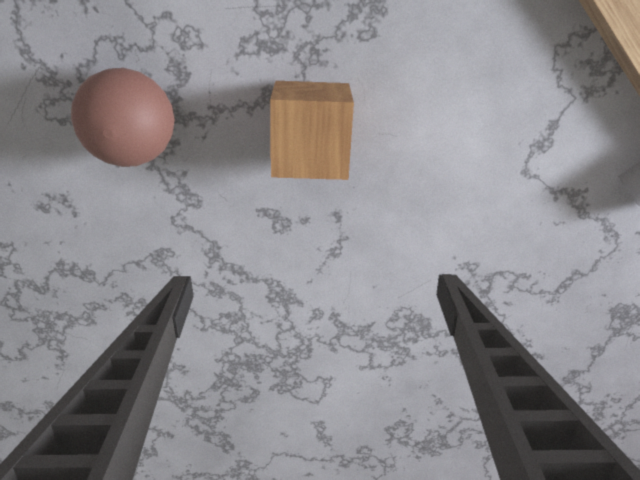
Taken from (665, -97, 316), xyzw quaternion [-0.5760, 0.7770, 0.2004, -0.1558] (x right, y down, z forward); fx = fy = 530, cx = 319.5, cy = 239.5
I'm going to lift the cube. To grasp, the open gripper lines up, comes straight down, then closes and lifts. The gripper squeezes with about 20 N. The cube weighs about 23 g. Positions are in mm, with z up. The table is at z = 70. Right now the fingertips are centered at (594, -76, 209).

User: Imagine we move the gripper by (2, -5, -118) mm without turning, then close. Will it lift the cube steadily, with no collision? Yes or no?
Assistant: Yes
